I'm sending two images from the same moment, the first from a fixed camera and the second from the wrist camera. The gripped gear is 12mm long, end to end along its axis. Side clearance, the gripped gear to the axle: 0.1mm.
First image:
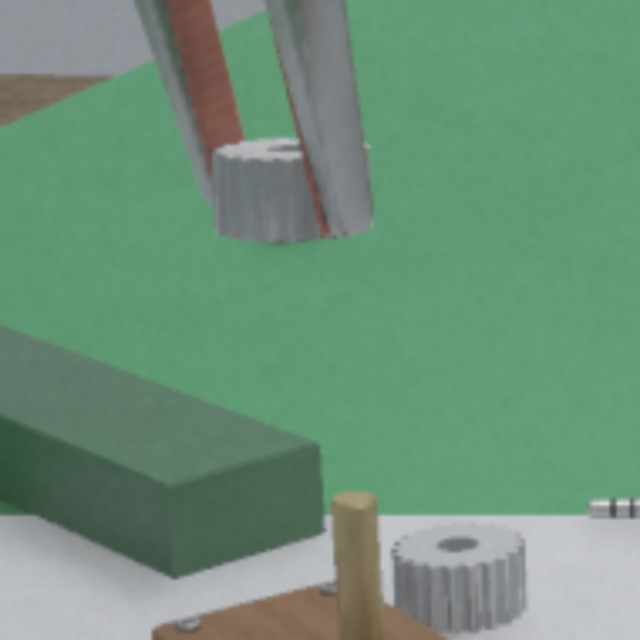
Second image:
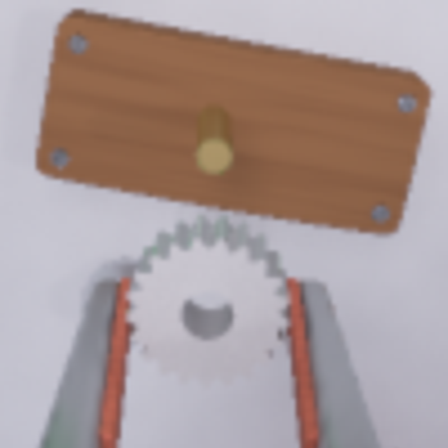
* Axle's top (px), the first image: (353, 497)
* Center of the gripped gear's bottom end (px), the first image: (293, 229)
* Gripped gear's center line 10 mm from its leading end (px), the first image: (291, 162)
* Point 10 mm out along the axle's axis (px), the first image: (349, 435)
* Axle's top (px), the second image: (214, 157)
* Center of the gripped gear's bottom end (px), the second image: (210, 286)
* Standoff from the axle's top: 0.0437 m
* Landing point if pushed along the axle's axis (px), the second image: (210, 192)
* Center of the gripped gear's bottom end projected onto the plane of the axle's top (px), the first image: (313, 508)
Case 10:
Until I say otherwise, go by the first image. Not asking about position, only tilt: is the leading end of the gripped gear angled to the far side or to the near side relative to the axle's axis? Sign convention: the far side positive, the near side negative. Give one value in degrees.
-4
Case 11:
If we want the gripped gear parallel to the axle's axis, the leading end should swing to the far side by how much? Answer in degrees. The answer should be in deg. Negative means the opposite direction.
4
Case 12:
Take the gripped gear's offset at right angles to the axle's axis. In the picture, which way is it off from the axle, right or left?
left
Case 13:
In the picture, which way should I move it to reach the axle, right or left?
right
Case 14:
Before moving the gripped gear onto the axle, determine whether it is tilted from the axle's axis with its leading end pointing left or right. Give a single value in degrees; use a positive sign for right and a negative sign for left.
-2
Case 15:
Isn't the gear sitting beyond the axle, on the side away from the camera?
No
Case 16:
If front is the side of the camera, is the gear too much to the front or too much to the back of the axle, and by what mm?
Too much to the front, 3.7 mm.
